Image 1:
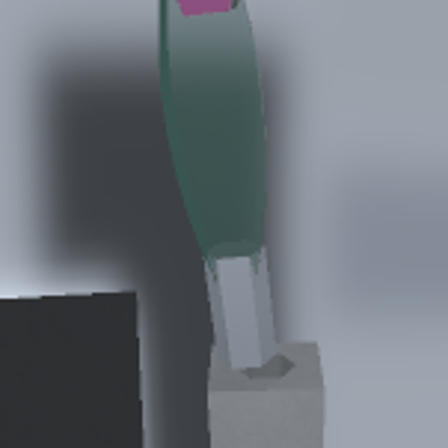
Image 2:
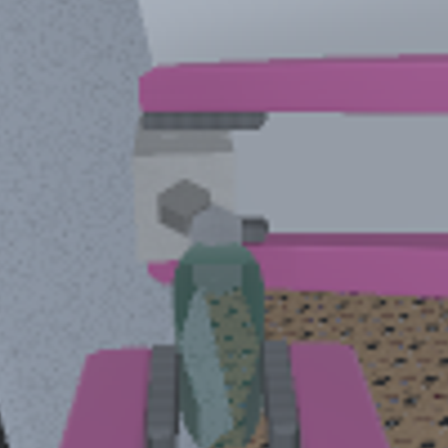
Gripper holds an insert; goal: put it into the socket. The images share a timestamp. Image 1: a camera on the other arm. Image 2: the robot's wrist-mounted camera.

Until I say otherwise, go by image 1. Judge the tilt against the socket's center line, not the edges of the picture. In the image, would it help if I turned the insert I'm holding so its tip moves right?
No
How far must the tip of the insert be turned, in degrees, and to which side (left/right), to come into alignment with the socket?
5 degrees, left
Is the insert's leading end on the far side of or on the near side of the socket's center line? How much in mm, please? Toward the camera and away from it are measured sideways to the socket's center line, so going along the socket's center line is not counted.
3 mm to the near side
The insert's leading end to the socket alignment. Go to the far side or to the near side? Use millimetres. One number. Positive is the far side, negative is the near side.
3
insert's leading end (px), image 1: (247, 357)
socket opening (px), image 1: (265, 365)
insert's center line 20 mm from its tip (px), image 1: (222, 162)
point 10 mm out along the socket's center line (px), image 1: (263, 277)
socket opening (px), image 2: (185, 207)
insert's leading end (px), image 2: (216, 229)
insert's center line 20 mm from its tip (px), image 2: (218, 304)
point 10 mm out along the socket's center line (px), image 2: (186, 232)
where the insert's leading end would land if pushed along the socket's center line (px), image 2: (215, 222)
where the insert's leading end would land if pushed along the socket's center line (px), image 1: (248, 380)
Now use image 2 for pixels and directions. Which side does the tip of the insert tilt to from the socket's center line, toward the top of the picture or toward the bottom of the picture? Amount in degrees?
5° up
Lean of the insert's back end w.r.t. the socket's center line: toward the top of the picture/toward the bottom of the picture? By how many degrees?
5° down
